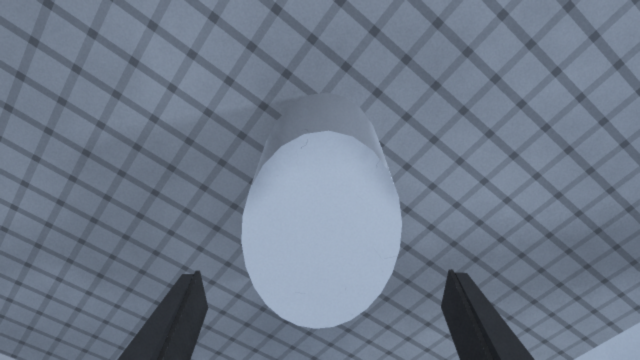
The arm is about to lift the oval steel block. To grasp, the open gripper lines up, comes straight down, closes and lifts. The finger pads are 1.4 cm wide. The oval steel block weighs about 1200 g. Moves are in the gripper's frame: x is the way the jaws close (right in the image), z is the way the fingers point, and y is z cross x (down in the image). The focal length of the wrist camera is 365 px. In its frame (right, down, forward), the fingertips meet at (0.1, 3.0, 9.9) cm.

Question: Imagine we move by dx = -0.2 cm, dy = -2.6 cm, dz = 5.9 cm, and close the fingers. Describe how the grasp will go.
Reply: It slips out of the fingers as they lift.

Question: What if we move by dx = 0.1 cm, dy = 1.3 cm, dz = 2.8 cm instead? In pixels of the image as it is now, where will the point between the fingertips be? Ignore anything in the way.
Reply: (327, 257)
